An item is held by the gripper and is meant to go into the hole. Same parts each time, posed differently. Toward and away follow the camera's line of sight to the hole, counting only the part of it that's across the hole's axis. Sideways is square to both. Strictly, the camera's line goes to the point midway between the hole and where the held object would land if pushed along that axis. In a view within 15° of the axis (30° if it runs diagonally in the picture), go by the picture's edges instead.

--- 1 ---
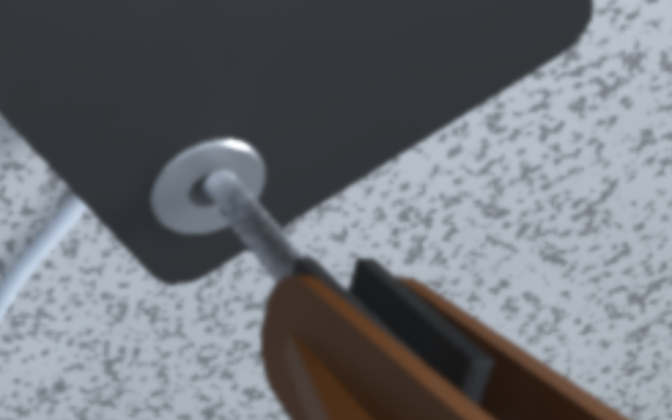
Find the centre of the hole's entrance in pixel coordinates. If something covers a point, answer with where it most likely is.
(208,190)

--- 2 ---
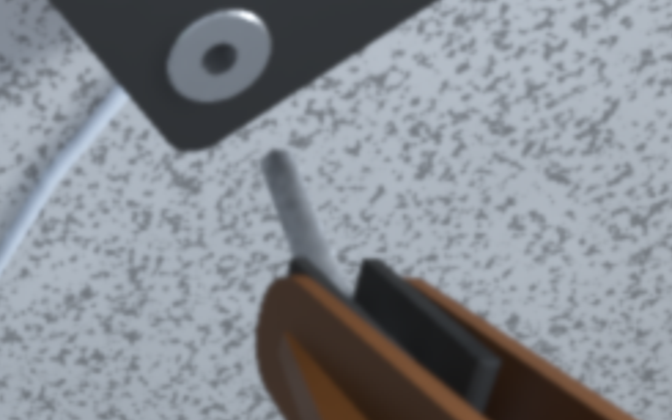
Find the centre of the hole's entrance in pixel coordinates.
(219,59)
